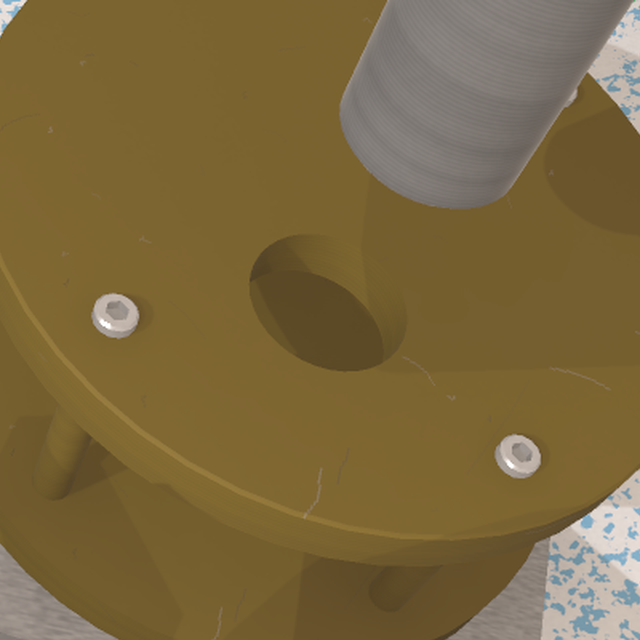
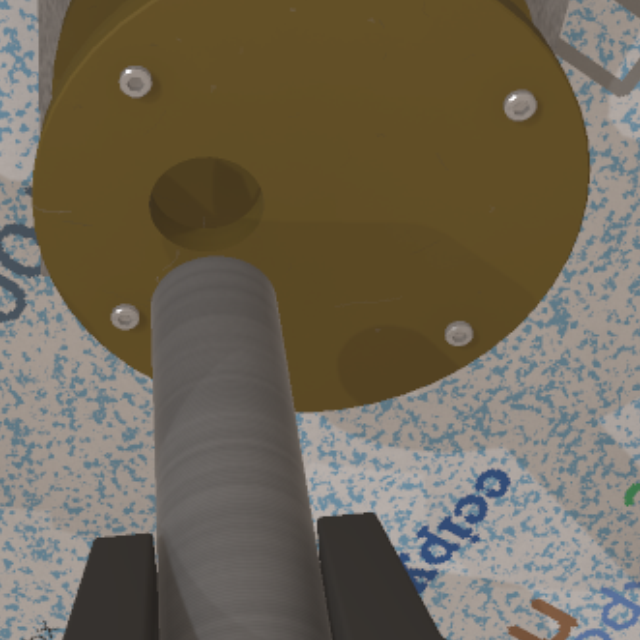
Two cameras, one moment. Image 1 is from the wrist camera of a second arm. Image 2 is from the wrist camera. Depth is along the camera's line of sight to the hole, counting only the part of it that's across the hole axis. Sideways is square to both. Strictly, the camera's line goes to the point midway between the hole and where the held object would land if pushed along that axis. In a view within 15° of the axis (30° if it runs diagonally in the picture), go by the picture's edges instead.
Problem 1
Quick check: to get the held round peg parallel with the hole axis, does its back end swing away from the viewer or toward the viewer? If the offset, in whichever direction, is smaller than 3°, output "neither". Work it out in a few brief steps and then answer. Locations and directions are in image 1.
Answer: If it were straight, the held round peg would be seen about 50° from end-on
It's seen about 52° from end-on
Its back end leans 52 - 50 = 2° away from the viewer, so its leading end points toward the viewer
Answer: neither

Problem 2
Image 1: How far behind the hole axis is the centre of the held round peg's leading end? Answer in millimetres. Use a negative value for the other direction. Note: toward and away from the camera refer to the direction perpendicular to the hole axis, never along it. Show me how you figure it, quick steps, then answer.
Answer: Image 1: leading end at (425, 144), hole at (329, 301)
Image 2: leading end at (213, 301), hole at (206, 205)
Let g be the gap along the axis, d the offset away from image 1's camera, and s the offset to the right in image 1
s ≈ 0.2 mm
In image 1 it looks 16.6 mm out along the axis: 0.69 g + 0.73 d = 16.6
In image 2 it looks 0.7 mm across the axis (right is positive): 0.94 d - 0.34 s = 0.7
Solving: g = 23.2 mm, d = 0.8 mm
Answer: 0.8

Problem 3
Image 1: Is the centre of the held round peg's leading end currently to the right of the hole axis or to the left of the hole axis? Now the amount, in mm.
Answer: 0.2 mm right
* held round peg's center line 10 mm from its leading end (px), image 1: (472, 59)
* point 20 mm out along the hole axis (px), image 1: (405, 173)
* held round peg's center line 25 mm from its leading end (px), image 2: (225, 426)
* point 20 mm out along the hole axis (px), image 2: (208, 284)
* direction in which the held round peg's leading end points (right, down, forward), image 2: [-0.06, -0.59, 0.80]
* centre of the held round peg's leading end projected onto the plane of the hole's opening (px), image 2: (211, 207)
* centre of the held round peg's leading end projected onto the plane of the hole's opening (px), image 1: (333, 297)
